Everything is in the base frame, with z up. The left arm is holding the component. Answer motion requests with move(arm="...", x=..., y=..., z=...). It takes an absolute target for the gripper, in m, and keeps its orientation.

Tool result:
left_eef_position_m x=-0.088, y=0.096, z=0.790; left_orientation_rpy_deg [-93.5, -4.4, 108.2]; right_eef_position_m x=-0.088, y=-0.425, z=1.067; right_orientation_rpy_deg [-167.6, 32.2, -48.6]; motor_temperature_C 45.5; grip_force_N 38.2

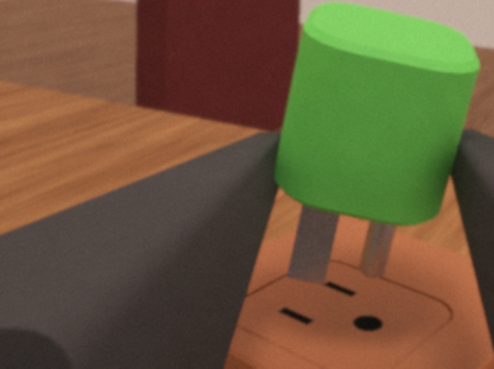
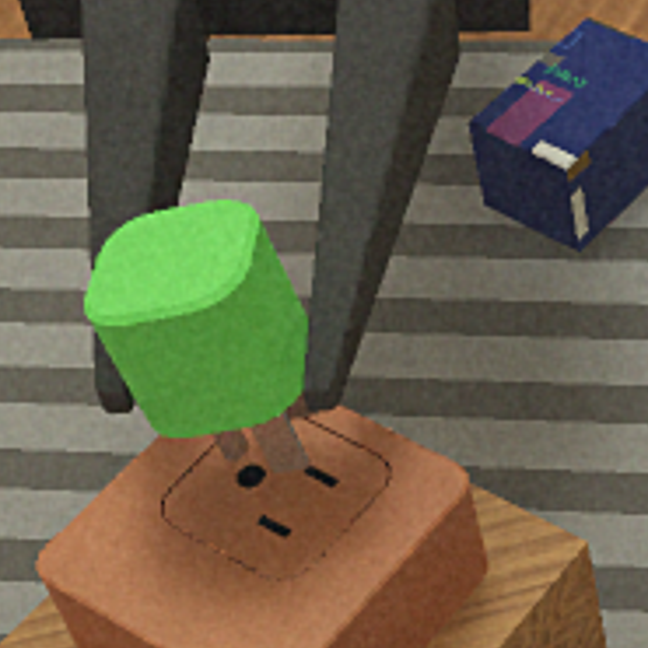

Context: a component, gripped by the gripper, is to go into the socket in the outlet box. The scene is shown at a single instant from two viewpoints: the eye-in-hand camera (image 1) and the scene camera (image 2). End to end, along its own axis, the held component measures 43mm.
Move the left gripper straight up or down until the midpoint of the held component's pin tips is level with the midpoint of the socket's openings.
move(arm="left", x=-0.088, y=0.096, z=0.780)
